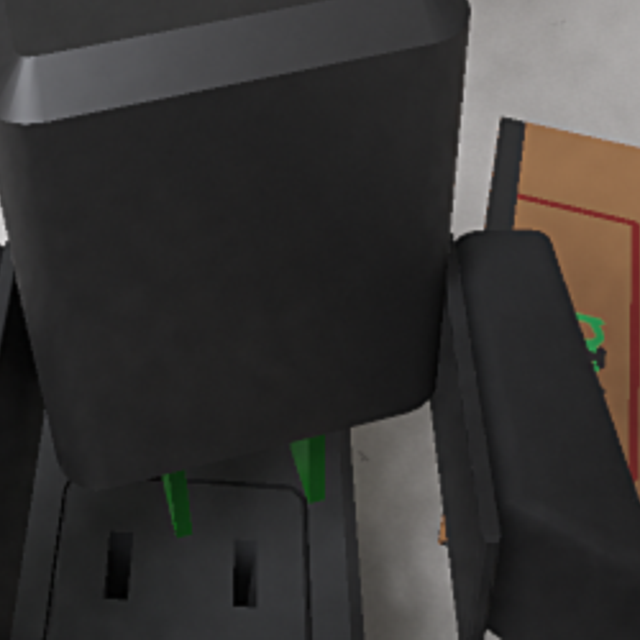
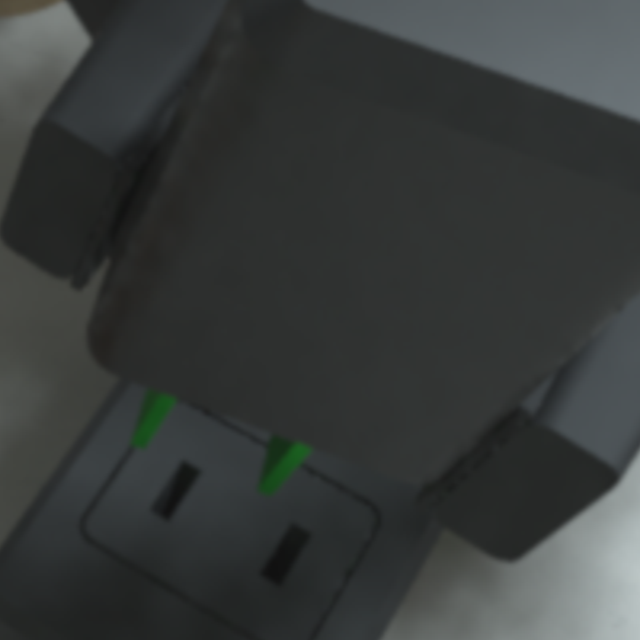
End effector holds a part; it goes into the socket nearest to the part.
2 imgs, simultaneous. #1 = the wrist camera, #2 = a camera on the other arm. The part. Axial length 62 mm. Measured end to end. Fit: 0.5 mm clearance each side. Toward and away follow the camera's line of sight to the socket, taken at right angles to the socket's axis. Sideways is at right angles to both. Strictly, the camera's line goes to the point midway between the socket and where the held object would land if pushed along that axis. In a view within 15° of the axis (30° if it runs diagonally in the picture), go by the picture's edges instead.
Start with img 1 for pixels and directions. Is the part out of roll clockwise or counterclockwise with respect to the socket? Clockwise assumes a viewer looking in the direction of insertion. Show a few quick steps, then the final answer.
Across its tip, its midline runs from [169, 510] to [314, 473]
Matched to the socket, that would run from [168, 492] to [317, 491]
So it's rolled about 15° counterclockwise
=> counterclockwise
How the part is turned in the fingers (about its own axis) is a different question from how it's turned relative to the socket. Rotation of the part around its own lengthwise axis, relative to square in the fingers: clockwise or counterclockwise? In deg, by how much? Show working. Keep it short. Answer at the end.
Across its tip, its midline runs from [169, 510] to [314, 473]
Square in the fingers, that would run from [168, 492] to [317, 491]
So it's rolled about 15° counterclockwise
=> counterclockwise, 15°
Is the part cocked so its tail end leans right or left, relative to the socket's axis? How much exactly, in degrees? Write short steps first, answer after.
Tip at [242, 491]
50 mm back along its center line: [216, 98]
If it were straight, that would be at [302, 82]
The difference has a component of 83.3 px left
At about 14.04 px/mm, that's 83.3 / 14.04 = 5.9 mm
Its tail end leans asin(5.9 / 50) = 7° that way, so its tip points right
=> left, 7°
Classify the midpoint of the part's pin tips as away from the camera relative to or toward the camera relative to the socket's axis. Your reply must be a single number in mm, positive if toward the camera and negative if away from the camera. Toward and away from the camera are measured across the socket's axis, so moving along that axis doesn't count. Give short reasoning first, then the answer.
Img 1: tip at [242, 491], socket at [182, 568]
Img 2: tip at [206, 444], socket at [230, 521]
Let g be the gap along the axis, d the offset away from img 1's camera, and s the offset to the right in img 1
s ≈ 4.9 mm
In img 1 it looks 7.3 mm out along the axis: 0.51 g + 0.86 d - 0.03 s = 7.3
In img 2 it looks 5.8 mm out along the axis: 0.48 g - 0.86 d + 0.17 s = 5.8
Solving: g = 12.5 mm, d = 1.2 mm
=> -1.2
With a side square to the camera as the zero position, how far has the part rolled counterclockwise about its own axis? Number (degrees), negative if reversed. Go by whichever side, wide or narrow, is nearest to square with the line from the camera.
11
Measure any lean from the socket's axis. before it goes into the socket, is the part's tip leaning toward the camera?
no
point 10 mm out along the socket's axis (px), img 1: [188, 511]
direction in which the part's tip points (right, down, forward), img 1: [0.04, 0.78, 0.62]
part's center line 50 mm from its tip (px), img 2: [438, 122]
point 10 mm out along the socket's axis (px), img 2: [251, 477]
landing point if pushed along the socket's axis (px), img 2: [183, 502]
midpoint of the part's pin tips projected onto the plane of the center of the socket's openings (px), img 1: [232, 564]
